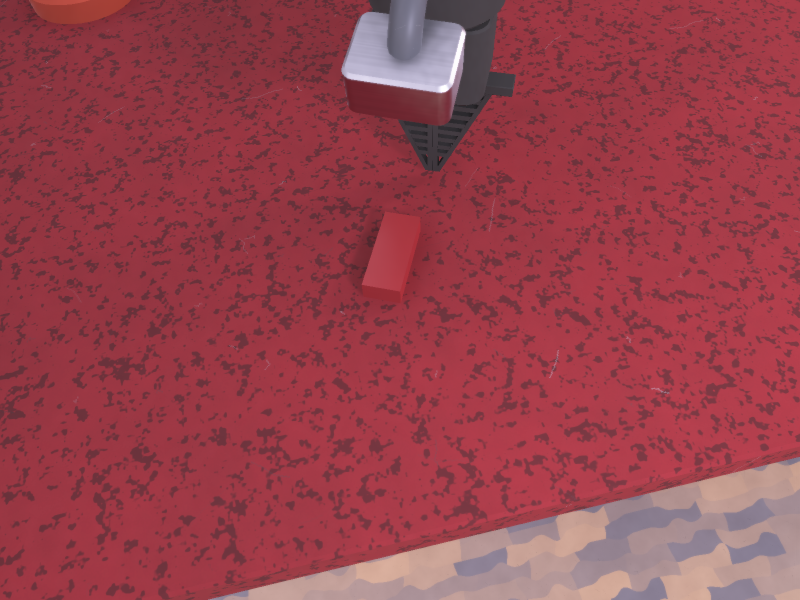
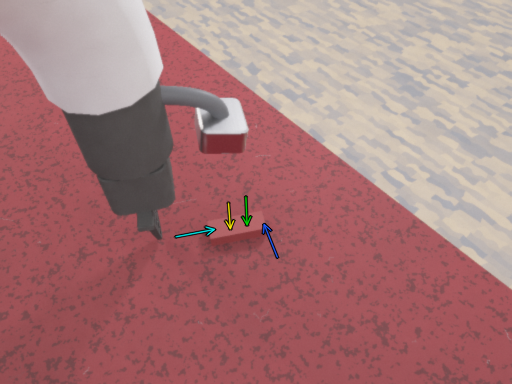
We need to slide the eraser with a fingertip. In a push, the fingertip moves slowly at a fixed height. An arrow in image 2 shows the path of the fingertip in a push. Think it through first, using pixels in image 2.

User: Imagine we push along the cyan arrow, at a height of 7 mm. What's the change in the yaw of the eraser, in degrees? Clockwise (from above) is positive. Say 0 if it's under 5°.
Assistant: Center of mass: (237, 228)
Path: (175, 236) to (214, 229)
Looking along the push, its line passes 3 mm left of the center of mass.
That leaves almost no lever to turn it.
Answer: 0
